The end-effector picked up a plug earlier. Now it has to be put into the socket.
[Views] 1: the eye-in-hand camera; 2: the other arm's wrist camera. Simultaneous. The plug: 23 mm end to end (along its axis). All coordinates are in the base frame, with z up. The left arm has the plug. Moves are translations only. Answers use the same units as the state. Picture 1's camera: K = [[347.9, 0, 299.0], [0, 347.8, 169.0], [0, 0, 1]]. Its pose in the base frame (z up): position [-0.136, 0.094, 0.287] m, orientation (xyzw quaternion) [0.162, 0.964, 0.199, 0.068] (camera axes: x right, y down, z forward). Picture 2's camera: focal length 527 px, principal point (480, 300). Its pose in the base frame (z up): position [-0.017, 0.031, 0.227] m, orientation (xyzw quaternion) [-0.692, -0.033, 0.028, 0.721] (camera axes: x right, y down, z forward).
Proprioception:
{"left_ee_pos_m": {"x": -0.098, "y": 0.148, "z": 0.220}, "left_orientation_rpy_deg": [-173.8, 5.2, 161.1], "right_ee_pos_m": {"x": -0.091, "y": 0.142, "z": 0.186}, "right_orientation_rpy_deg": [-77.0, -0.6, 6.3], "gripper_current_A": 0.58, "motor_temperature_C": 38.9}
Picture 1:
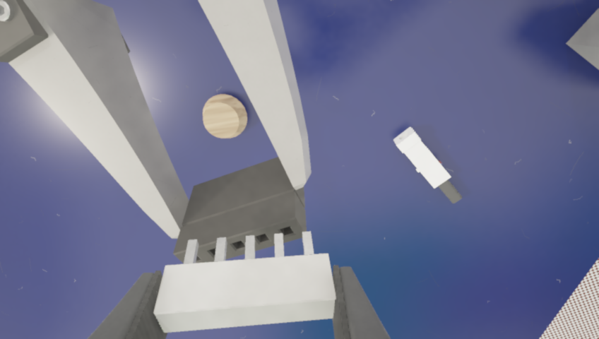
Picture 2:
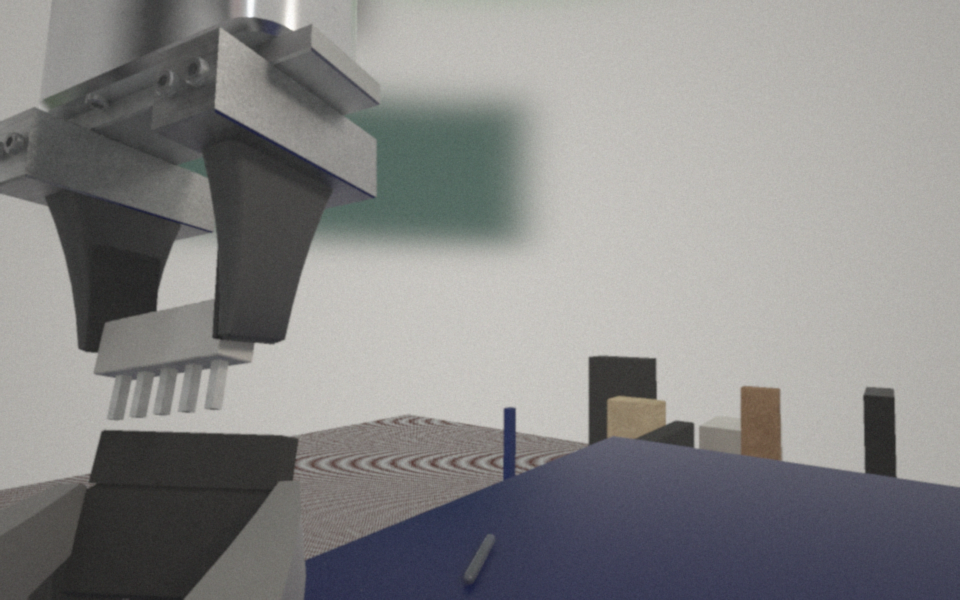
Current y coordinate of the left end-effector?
0.148 m

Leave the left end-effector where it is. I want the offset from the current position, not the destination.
{"x": 0.000, "y": 0.000, "z": 0.000}
